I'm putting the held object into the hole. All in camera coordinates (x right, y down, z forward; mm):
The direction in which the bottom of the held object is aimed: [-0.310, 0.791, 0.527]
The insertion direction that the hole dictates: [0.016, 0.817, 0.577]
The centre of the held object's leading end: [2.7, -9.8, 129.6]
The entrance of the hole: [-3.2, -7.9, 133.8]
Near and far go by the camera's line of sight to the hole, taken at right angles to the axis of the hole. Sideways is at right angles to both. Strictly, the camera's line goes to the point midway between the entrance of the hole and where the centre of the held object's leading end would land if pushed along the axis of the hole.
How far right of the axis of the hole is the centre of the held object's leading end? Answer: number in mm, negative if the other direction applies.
6
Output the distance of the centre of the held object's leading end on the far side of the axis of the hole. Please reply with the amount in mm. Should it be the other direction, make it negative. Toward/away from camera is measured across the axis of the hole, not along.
-2
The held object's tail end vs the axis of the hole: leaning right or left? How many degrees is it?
Right, 19°
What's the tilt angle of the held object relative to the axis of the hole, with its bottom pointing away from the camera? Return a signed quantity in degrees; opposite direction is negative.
-1
